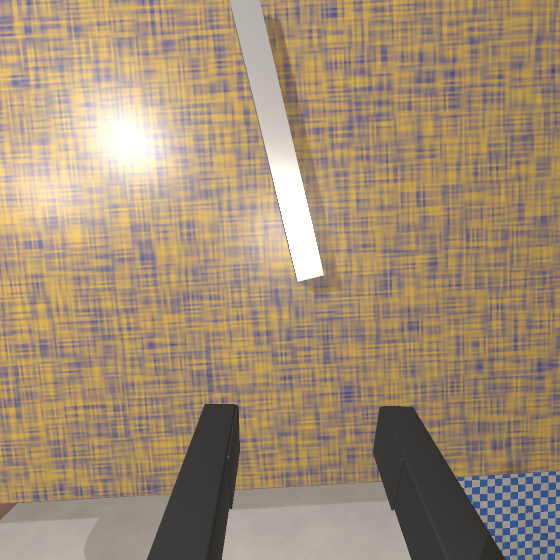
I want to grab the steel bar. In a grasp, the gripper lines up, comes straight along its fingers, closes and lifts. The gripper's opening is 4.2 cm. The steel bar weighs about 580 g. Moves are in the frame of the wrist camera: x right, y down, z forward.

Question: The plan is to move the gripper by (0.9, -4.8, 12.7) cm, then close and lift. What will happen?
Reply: It swings in the fingers, since they grip too far from its center of mass.
